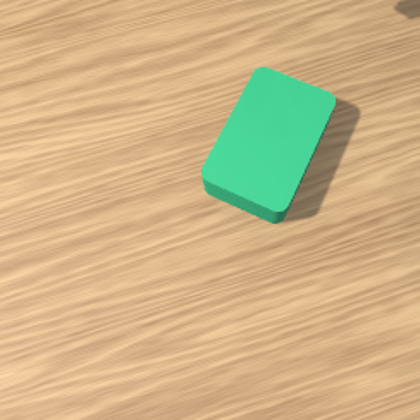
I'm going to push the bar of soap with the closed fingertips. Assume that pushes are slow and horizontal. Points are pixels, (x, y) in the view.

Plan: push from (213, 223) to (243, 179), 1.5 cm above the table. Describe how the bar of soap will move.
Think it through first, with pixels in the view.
In the view, it goes mostly up.
The center of mass is at (269, 143).
The push's line passes through the center of mass.
Pushing up, through the center of mass, slides it with almost no turn.
Answer: It slides along with almost no turn.
